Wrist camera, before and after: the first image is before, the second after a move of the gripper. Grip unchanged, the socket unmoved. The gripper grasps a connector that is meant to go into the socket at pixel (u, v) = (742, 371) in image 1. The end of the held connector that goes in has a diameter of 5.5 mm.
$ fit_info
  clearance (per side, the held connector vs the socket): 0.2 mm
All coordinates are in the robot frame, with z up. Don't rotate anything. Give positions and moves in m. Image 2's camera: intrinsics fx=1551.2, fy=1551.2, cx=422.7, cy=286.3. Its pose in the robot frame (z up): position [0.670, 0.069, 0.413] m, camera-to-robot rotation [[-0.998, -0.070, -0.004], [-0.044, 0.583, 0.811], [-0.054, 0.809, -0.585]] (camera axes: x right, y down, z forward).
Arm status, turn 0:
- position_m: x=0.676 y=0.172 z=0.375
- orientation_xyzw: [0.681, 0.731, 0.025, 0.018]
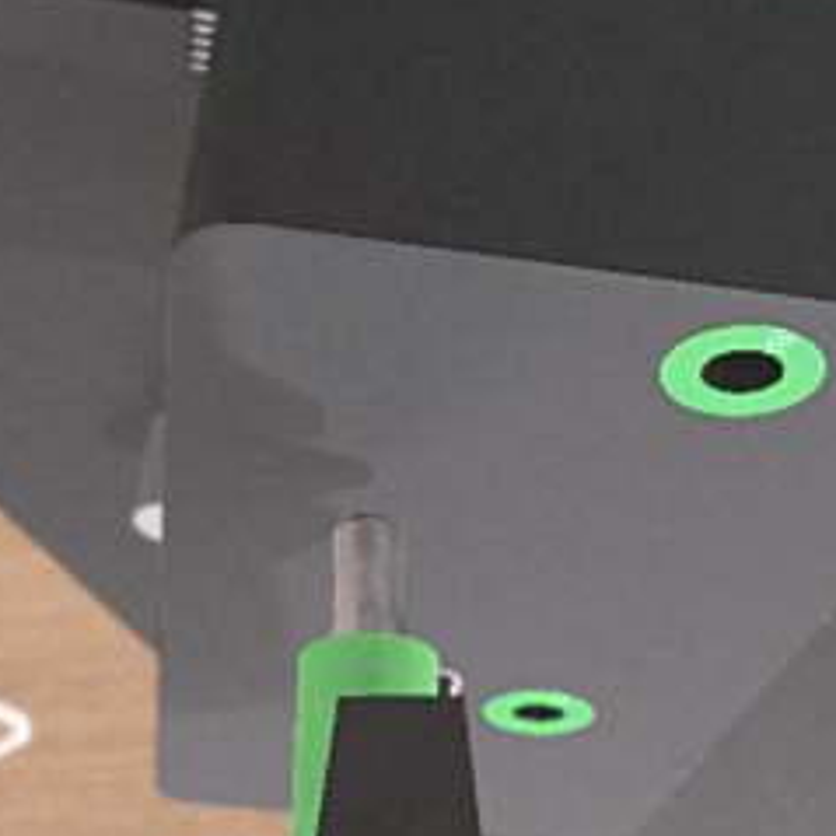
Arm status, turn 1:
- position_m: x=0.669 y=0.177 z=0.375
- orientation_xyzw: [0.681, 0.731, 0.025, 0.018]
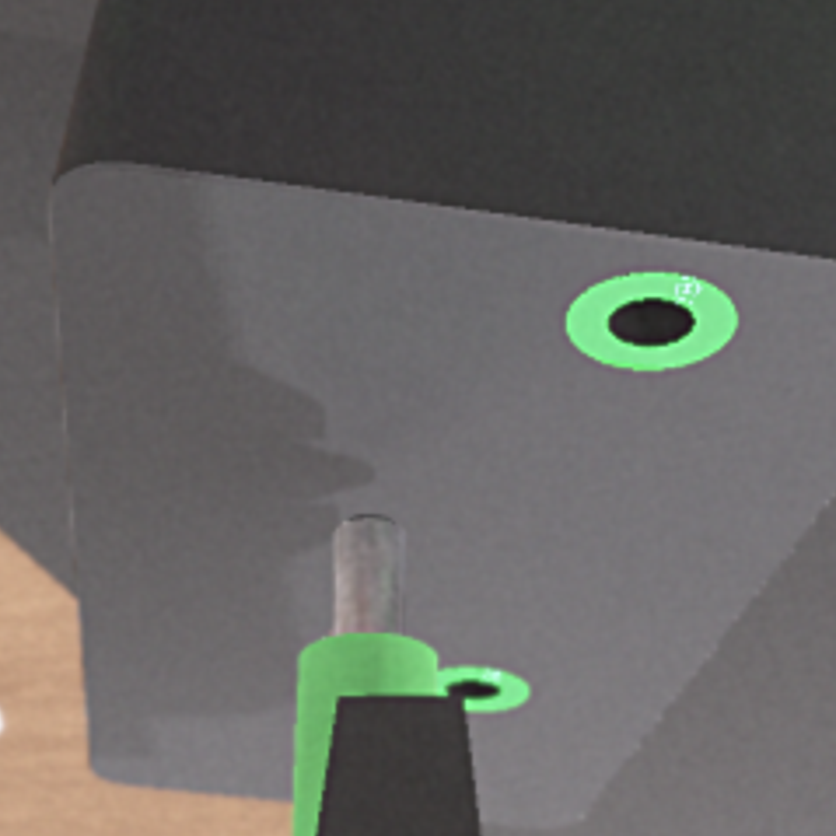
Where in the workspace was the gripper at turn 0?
x=0.676 y=0.172 z=0.375
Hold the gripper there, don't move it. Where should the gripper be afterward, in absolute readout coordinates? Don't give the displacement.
x=0.669 y=0.177 z=0.375
